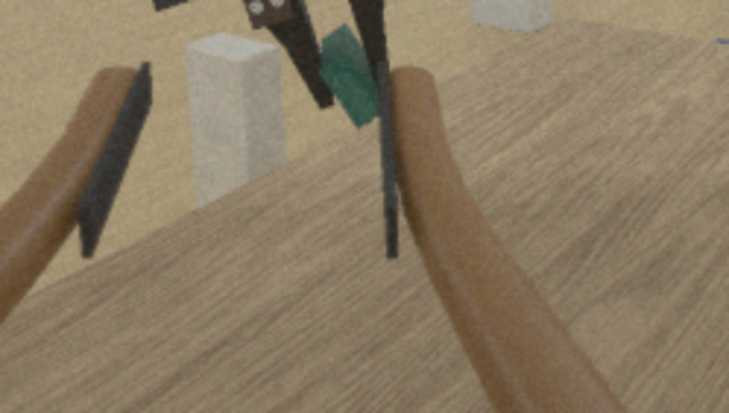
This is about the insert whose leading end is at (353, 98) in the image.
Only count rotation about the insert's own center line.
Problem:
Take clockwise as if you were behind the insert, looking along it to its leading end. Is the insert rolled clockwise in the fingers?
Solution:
Yes
